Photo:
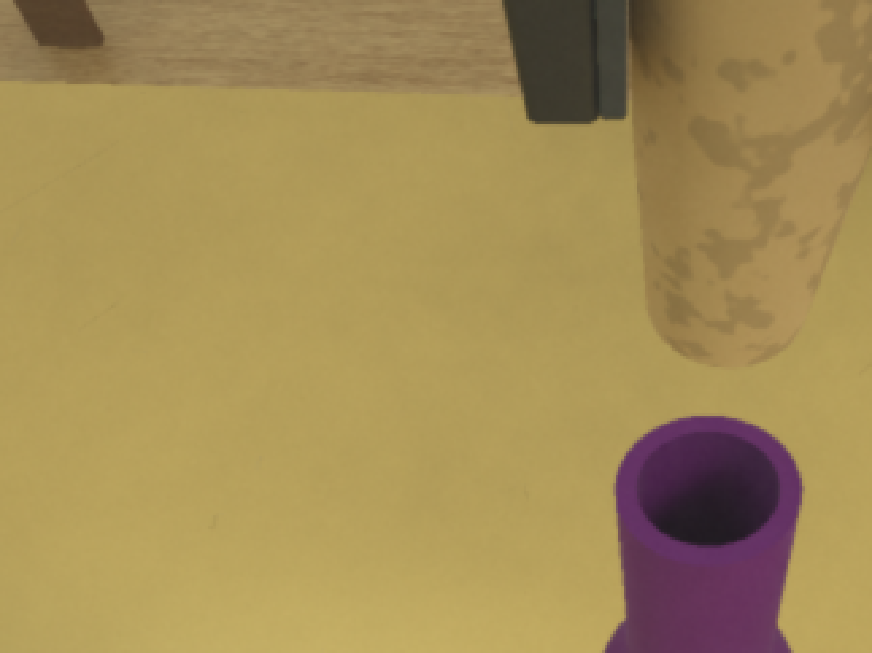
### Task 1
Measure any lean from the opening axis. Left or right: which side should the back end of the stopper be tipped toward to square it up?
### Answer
Left
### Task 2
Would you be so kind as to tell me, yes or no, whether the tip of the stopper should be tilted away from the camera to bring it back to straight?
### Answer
No
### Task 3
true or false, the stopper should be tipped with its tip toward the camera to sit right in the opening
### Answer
true
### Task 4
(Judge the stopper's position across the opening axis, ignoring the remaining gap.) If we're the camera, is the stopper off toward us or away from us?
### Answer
toward us
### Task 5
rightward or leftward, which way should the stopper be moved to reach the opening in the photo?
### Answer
leftward
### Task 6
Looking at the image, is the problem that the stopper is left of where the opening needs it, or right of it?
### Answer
It's right of it.
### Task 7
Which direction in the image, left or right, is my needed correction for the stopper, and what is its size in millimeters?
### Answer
Left, 0.8 mm
